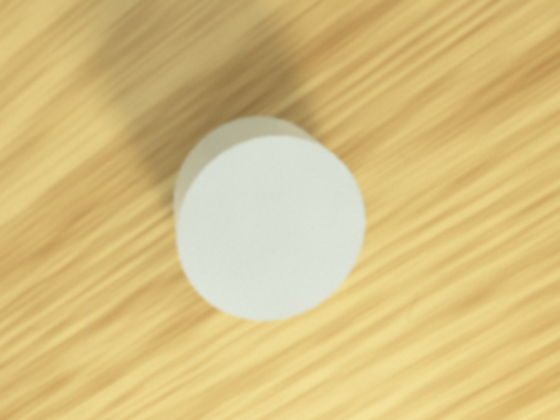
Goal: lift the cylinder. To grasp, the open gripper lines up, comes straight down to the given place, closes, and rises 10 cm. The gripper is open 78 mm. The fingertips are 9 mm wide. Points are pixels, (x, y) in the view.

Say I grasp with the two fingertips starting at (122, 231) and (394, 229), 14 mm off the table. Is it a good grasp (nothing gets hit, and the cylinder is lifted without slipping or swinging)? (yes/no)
yes
